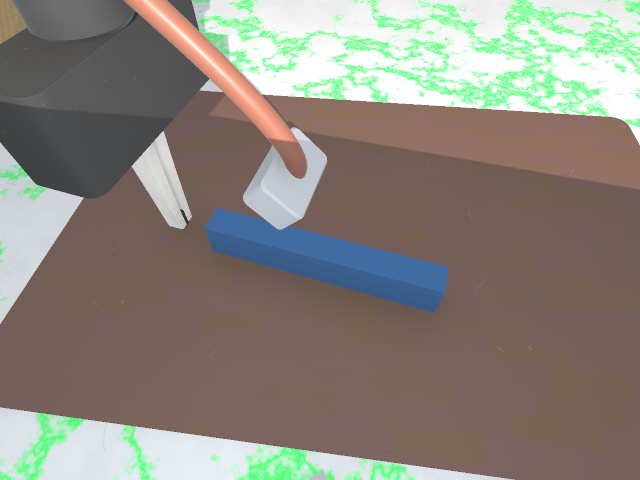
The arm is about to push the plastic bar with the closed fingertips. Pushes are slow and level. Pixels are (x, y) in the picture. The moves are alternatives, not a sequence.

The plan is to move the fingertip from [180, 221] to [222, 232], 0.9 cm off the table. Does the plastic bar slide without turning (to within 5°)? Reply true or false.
true

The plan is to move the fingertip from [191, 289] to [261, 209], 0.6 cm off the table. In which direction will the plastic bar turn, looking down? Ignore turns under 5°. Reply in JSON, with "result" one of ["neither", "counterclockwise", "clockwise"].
{"result": "clockwise"}

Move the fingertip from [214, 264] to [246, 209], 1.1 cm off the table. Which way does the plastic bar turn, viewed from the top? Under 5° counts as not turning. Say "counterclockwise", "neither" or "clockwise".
clockwise

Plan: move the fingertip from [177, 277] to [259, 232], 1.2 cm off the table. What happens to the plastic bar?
It slides, and turns clockwise by about 15° (seen from above).

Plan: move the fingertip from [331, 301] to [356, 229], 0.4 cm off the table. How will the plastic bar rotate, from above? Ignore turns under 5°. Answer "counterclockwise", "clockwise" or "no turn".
counterclockwise

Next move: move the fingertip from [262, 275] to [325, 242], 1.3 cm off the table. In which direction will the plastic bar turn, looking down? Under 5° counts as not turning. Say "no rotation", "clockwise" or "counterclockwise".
clockwise

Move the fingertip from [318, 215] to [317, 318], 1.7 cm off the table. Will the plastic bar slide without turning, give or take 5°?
No.

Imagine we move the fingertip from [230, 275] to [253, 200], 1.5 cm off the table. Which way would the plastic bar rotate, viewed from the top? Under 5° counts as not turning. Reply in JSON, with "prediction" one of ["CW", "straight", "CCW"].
{"prediction": "CW"}
